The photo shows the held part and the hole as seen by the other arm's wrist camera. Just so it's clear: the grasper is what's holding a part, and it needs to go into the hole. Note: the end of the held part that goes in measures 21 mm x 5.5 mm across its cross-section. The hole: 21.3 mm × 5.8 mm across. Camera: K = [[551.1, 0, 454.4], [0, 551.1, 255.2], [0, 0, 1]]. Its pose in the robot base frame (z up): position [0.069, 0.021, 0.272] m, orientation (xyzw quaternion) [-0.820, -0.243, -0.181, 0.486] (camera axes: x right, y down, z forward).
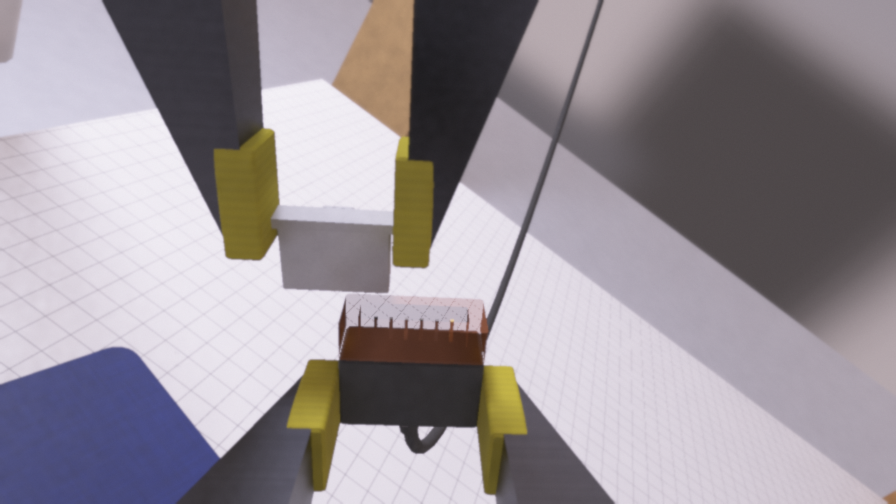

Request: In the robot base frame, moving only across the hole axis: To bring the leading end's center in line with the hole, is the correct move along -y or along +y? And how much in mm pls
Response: 2.5 mm -y
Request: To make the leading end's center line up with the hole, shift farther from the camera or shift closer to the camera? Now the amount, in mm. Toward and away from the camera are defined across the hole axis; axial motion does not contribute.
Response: 8.1 mm closer
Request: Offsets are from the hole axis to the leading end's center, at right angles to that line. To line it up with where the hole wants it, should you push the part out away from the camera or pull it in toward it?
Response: Pull in
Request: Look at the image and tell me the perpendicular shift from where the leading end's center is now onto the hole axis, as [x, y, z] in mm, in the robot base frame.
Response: [14.9, -2.5, 8.2]
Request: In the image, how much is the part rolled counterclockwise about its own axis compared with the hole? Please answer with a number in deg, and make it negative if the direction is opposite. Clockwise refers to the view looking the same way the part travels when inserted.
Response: 0
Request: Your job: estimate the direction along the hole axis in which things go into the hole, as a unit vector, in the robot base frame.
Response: [0.48, 0.00, -0.88]
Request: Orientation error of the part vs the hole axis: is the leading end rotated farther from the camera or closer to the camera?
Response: farther
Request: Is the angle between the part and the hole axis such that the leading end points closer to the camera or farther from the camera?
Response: farther
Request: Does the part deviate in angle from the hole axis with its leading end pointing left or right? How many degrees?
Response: 0 degrees
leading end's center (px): (338, 284)
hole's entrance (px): (414, 312)
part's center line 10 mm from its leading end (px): (336, 241)
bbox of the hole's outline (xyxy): [357, 302, 469, 322]
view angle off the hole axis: 58 degrees
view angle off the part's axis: 56 degrees
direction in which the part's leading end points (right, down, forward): [-0.08, 0.86, 0.50]
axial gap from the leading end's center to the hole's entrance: 1.6 mm
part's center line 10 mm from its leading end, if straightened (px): (337, 239)
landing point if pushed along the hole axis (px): (338, 291)
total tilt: 5 degrees
